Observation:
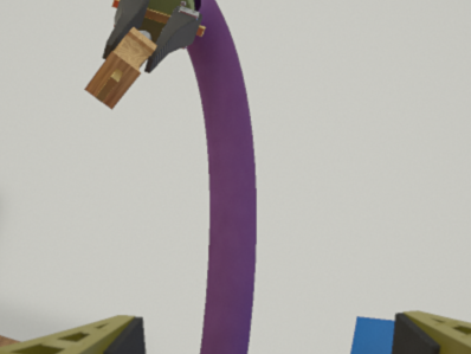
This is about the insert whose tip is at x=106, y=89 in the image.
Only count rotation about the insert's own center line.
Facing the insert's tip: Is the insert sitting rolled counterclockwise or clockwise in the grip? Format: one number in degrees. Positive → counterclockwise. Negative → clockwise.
-20.9
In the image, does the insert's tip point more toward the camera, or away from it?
Toward
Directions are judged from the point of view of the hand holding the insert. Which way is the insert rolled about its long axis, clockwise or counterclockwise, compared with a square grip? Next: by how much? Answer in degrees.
Counterclockwise, 20.9 degrees
